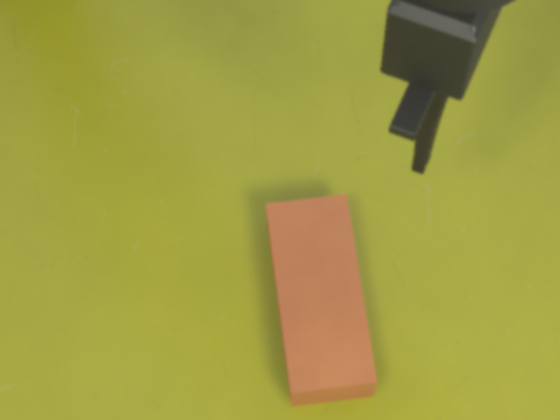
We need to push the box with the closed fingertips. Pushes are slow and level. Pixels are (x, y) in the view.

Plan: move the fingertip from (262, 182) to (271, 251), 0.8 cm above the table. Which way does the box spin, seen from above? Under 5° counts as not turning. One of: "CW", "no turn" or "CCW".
CCW
